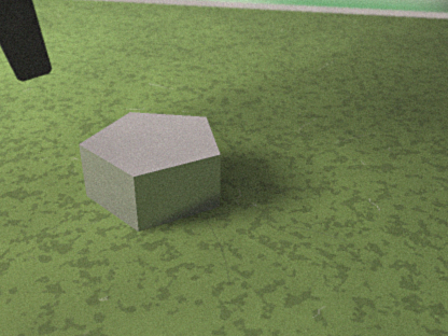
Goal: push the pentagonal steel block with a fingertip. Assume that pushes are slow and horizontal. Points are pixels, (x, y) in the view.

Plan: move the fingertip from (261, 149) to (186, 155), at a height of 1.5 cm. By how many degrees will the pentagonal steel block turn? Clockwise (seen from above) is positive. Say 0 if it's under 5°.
0
